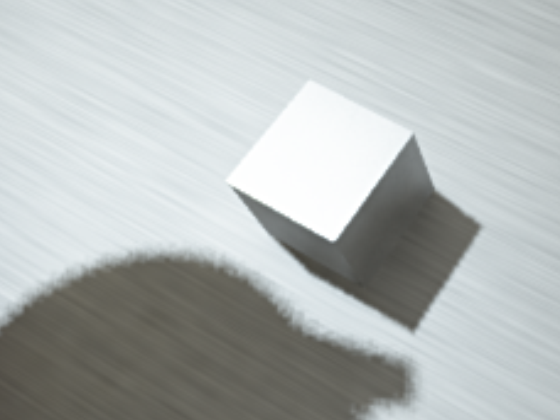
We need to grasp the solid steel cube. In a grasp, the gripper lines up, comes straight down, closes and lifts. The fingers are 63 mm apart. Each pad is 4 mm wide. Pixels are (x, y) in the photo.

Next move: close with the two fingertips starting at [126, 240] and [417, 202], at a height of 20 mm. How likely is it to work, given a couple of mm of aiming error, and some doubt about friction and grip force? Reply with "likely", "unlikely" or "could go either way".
unlikely
